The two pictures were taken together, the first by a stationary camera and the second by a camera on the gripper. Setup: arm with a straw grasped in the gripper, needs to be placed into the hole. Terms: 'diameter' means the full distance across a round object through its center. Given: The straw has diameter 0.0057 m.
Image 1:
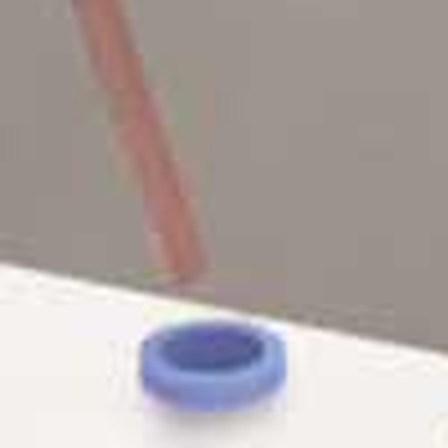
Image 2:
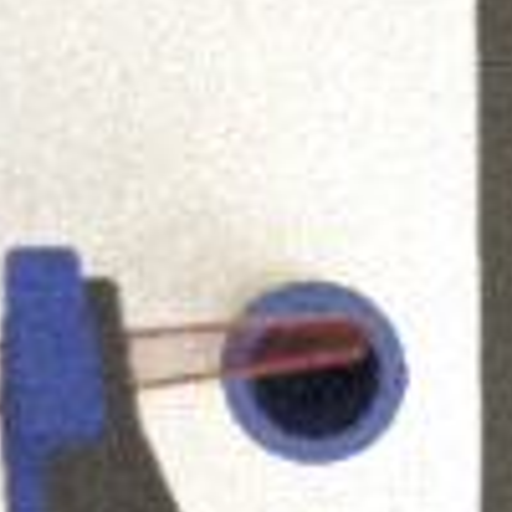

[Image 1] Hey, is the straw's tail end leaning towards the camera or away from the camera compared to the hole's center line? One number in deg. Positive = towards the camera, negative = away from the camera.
+17

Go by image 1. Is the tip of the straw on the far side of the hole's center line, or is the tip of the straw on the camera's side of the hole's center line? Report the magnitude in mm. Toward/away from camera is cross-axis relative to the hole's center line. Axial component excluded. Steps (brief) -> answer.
Tip at [186, 272], hole at [211, 350]
Gap along the axis ≈ 9.3 mm
Pushed straight in, it lands at [188, 332]
Its miss has a component of 18.5 px away from the camera
Scale that way ≈ 3.12 px/mm
Offset = 18.5 / 3.12 = 5.9 mm
So: far side, 5.9 mm

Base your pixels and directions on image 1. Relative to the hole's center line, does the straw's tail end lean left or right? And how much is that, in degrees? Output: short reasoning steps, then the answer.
Tip at [186, 272]
30 mm back along its center line: [132, 109]
If it were straight, that would be at [179, 70]
The difference has a component of 48.0 px left
At about 7.34 px/mm, that's 48.0 / 7.34 = 6.5 mm
Its tail end leans asin(6.5 / 30) = 13° that way, so its tip points right
So: left, 13 degrees

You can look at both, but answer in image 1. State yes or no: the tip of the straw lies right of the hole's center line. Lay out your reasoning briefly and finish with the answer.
Tip at [186, 272], hole at [211, 350]
Gap along the axis ≈ 9.3 mm
Pushed straight in, it lands at [188, 332]
Its miss has a component of 22.2 px left
Scale that way ≈ 7.01 px/mm
Offset = 22.2 / 7.01 = 3.2 mm
So: no
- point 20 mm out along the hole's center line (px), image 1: [207, 219]
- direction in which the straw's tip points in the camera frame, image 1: [0.21, 0.59, 0.78]
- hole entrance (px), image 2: [314, 374]
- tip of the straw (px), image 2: [348, 335]
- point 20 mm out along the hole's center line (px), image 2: [315, 397]
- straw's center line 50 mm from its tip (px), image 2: [164, 357]
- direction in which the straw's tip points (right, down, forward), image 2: [0.53, -0.01, 0.85]
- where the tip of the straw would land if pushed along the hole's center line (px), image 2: [346, 326]

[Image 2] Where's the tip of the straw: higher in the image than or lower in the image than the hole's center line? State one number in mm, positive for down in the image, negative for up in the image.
-5.7

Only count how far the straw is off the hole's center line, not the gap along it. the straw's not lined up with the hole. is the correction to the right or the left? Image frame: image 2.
to the left
